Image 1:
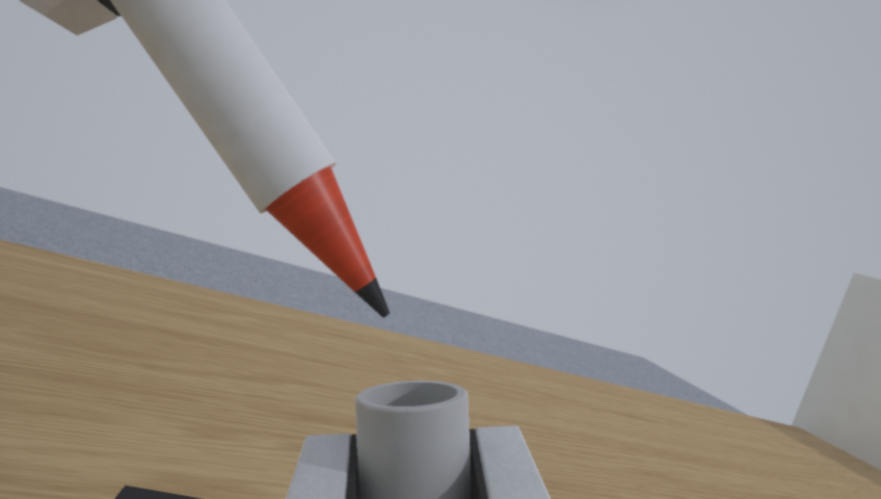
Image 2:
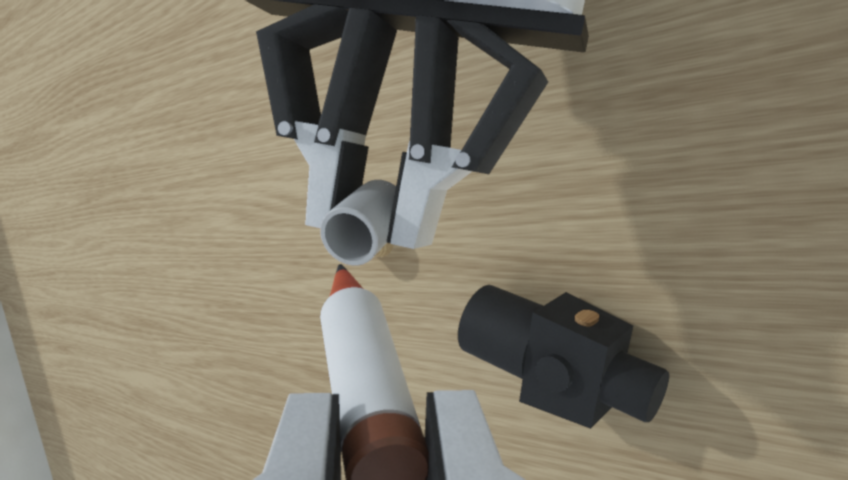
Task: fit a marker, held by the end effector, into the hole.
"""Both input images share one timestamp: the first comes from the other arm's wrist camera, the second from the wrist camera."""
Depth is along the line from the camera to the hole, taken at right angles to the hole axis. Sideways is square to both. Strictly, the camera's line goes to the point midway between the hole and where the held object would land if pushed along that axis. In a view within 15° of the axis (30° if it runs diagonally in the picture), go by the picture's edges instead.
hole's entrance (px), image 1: (411, 393)
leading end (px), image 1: (386, 315)
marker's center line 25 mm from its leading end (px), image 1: (308, 203)
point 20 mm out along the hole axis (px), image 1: (407, 284)
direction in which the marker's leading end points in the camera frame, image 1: [0.56, 0.83, 0.10]
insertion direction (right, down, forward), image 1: [0.04, 1.00, 0.04]
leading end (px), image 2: (340, 266)
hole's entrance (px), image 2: (348, 237)
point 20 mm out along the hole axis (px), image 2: (319, 264)
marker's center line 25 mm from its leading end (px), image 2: (350, 308)
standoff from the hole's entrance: 14.2 mm
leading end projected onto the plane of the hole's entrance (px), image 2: (359, 247)
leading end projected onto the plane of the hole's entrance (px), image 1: (389, 391)
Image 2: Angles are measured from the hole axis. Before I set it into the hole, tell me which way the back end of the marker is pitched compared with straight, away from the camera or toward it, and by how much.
Toward the camera by 22.8°
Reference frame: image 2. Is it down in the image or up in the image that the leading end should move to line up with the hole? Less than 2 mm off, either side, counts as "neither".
up
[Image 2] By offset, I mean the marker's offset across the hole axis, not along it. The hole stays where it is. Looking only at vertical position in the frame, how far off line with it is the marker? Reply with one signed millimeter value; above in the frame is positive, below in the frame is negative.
-4.8 mm
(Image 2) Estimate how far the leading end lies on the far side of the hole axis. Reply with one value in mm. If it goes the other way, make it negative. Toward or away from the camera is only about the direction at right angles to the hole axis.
-0.5
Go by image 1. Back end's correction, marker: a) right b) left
a
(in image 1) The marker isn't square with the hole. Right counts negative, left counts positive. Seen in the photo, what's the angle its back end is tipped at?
32.0°
